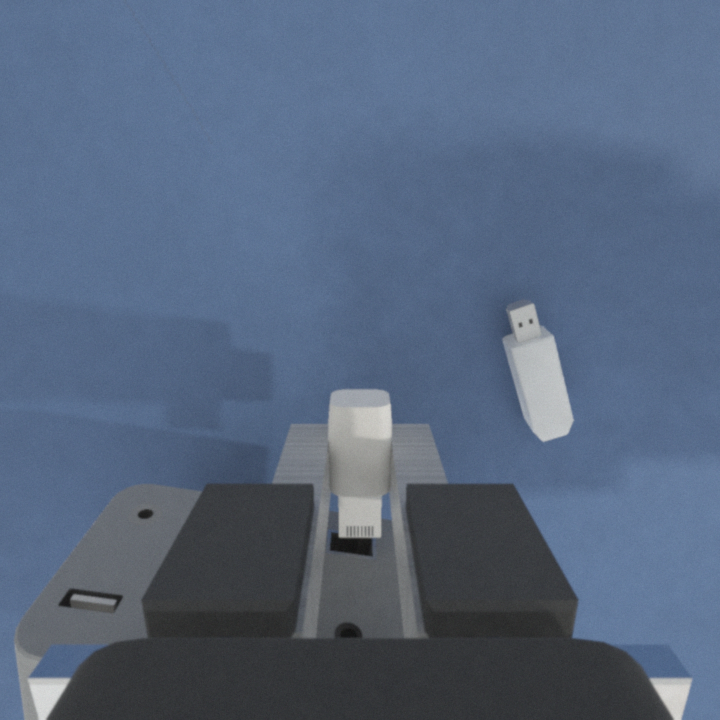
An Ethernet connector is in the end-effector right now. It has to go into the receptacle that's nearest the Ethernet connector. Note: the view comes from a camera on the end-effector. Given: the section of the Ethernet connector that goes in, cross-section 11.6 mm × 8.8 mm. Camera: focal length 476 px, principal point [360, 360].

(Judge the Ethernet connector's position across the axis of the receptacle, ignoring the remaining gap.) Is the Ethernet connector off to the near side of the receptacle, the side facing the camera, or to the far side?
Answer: far
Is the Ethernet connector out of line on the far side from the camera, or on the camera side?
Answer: On the far side from the camera, 0.8 mm.
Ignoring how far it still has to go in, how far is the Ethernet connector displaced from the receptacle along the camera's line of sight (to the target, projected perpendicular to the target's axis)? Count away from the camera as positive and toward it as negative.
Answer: +0.8 mm
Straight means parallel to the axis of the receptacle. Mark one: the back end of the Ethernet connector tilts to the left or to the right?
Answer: left
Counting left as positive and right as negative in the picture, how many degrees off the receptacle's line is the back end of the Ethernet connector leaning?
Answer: 11°
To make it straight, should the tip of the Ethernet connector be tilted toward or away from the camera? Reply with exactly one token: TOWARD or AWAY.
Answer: AWAY
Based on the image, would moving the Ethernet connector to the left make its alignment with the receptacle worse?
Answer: No
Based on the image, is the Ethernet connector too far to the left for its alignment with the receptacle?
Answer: No
